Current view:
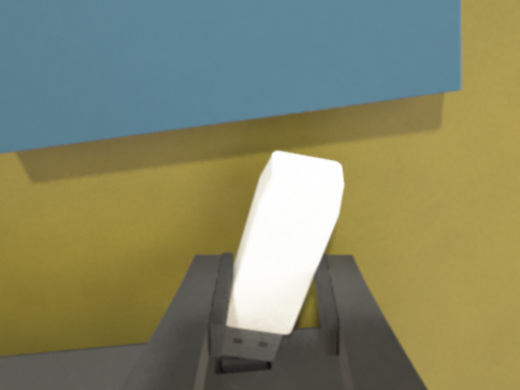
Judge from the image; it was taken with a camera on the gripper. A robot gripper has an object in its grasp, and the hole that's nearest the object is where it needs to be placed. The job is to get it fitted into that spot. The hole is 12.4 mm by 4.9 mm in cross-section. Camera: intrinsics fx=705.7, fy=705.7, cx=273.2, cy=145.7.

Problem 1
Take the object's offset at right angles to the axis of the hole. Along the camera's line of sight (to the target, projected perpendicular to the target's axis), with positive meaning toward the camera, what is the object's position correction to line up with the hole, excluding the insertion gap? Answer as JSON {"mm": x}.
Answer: {"mm": 1.3}

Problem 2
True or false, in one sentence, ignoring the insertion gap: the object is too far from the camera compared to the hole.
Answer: True, it is too far from the camera.

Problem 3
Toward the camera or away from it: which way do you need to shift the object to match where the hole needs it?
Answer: Toward

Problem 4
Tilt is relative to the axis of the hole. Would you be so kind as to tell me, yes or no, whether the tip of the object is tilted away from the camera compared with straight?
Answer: Yes

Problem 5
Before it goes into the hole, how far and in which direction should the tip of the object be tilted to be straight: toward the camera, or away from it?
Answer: 6.4° toward the camera

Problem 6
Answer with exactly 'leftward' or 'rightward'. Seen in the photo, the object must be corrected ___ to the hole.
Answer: leftward

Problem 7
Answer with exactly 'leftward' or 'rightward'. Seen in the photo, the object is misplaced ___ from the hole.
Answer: rightward

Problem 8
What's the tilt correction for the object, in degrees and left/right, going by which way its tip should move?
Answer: 20.8° right

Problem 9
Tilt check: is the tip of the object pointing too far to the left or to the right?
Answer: left
